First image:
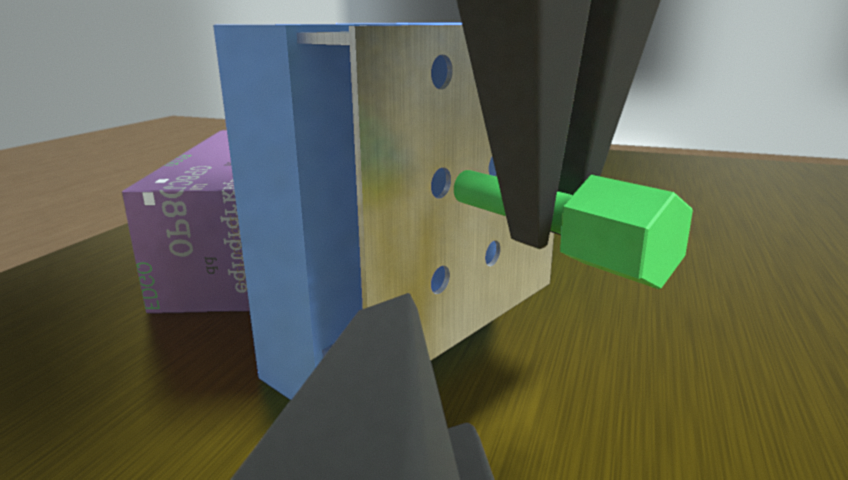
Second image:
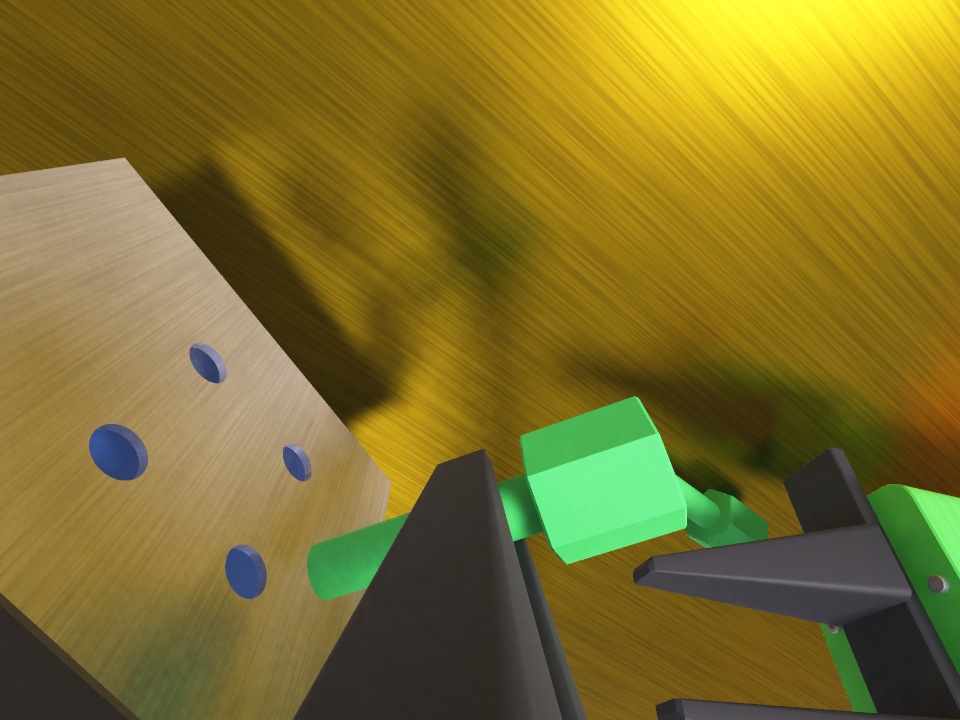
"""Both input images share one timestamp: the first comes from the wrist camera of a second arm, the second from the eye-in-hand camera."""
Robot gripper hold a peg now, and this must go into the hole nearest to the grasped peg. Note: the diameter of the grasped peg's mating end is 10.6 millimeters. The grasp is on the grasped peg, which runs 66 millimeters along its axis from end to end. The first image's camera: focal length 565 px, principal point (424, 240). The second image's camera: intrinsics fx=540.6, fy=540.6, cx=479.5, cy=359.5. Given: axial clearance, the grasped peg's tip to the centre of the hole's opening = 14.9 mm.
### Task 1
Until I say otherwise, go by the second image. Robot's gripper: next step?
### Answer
Swing the peg's rear end 7° up in the image and 4° towards the camera, pivoting on its tip. Shift the peg 6.5 mm up in the image and 0.9 mm towards the camera. Then guide it straight in.
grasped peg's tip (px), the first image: (465, 186)
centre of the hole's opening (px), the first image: (441, 183)
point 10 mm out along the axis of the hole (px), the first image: (464, 188)
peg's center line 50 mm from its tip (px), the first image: (605, 225)
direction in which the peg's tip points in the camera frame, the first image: [-0.64, -0.26, 0.72]
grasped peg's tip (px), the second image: (322, 571)
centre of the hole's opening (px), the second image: (246, 571)
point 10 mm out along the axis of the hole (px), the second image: (287, 550)
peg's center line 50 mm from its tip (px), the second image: (572, 489)
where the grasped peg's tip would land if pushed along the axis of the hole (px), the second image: (261, 601)
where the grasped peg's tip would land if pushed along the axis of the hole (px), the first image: (429, 178)

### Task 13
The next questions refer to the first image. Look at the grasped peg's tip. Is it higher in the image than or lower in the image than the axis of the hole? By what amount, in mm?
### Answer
higher, 0.7 mm
